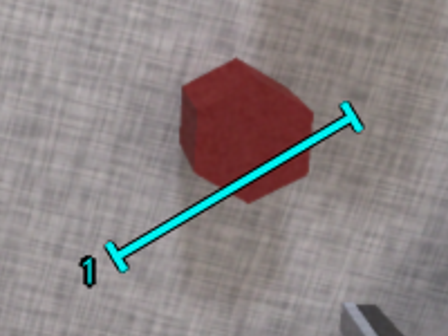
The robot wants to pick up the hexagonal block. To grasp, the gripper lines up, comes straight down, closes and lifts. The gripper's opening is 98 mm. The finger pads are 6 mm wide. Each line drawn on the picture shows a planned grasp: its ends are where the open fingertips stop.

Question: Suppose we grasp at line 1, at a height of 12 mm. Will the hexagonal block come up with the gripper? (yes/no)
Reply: no
